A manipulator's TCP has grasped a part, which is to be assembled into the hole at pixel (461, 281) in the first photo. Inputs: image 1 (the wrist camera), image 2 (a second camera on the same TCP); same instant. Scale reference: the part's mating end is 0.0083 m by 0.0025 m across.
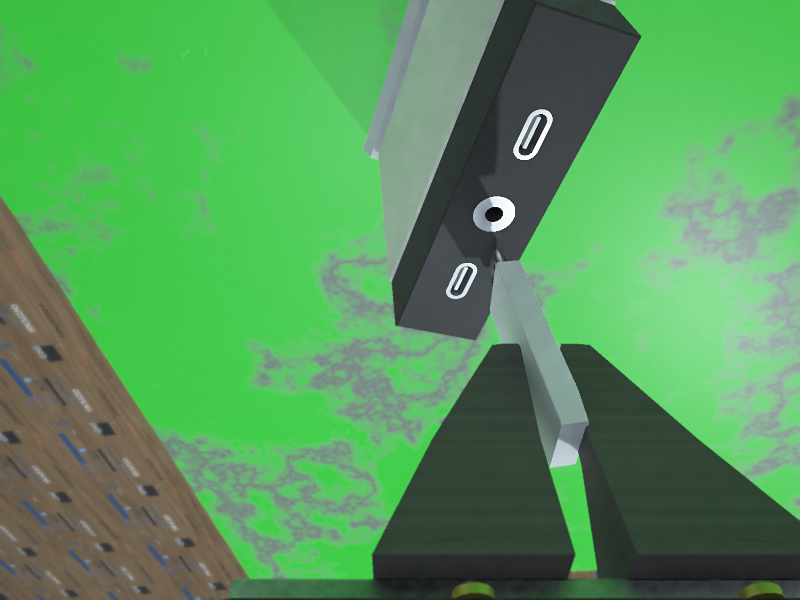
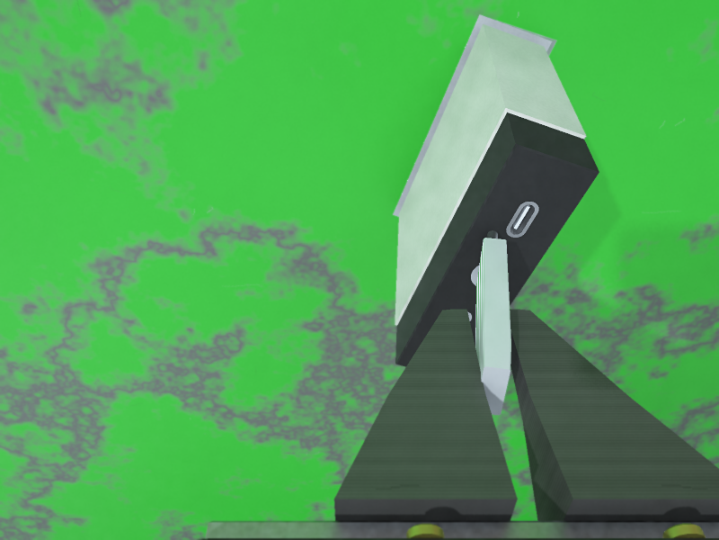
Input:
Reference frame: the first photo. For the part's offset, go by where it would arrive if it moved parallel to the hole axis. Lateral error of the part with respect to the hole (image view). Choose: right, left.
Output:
Right

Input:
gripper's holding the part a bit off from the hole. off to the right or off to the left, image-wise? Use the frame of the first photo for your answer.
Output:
to the right

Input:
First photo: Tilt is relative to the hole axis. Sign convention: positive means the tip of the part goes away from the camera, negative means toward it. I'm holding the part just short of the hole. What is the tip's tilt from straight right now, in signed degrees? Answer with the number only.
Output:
-3

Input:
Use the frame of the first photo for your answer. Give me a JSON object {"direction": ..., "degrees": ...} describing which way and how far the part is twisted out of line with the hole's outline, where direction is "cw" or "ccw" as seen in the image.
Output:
{"direction": "ccw", "degrees": 18}

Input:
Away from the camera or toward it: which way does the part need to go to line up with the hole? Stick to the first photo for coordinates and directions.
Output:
away

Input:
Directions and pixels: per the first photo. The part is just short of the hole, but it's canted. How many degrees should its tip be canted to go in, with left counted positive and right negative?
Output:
-5°

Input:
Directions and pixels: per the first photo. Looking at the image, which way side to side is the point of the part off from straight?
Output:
Left

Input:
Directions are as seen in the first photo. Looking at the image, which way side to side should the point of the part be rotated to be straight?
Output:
Right
